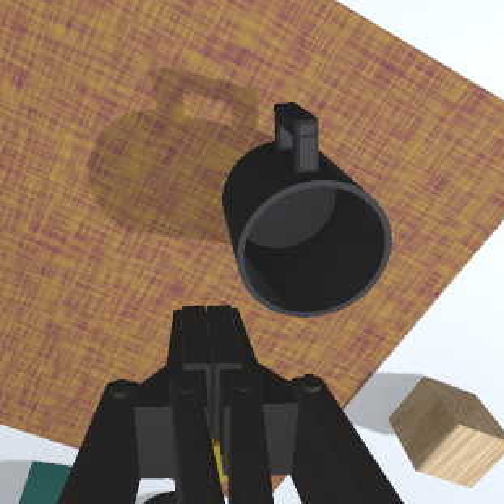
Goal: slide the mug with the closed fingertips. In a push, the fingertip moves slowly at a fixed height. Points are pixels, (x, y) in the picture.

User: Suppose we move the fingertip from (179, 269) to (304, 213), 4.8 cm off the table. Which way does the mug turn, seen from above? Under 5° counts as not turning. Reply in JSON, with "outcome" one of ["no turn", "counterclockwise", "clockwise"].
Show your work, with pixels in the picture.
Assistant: In the picture, it goes mostly right.
The center of mass is at (292, 208). Projected to the push's height, it's at (296, 216).
The push's line passes through the center of mass.
Pushing right, through the center of mass, slides it with almost no turn.
Answer: {"outcome": "no turn"}
